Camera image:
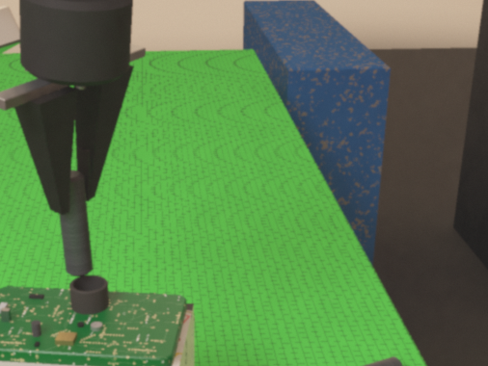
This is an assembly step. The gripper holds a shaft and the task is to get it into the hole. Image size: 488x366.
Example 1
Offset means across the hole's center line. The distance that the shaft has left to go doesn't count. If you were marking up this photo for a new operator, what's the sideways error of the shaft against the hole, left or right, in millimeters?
Left, 5 mm

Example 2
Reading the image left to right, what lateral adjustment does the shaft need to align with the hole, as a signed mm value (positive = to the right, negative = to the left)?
+5 mm

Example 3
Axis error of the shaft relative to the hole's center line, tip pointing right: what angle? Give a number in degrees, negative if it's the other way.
+2

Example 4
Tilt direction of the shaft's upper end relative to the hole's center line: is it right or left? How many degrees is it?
left, 2°

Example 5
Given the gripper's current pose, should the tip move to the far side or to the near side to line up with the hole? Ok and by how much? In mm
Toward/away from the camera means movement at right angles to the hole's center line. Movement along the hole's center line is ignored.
near side, 12 mm

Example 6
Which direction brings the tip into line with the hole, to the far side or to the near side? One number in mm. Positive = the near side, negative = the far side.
+12

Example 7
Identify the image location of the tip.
(79, 271)

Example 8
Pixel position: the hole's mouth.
(88, 283)

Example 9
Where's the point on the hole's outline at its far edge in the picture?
(88, 276)

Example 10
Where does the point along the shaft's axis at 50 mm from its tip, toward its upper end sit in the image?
(71, 198)

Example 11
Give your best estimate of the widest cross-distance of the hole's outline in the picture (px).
32 px

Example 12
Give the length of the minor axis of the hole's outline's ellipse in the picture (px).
15 px

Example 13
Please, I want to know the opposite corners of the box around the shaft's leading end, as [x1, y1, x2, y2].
[69, 266, 90, 276]

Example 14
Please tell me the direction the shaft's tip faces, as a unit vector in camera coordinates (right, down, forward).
[0.04, 0.91, 0.42]

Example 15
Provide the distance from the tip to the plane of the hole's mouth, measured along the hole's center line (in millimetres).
2 mm

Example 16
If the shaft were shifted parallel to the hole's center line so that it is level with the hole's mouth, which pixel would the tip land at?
(80, 275)

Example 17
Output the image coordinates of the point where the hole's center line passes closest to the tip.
(88, 279)

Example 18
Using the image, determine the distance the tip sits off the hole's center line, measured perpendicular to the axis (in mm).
13 mm
